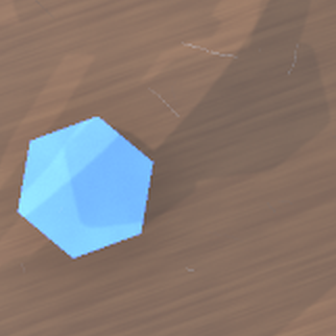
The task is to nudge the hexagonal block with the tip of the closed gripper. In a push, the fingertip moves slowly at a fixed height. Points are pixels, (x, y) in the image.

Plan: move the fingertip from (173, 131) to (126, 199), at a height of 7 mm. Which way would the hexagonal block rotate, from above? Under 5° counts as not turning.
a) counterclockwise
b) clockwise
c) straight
b
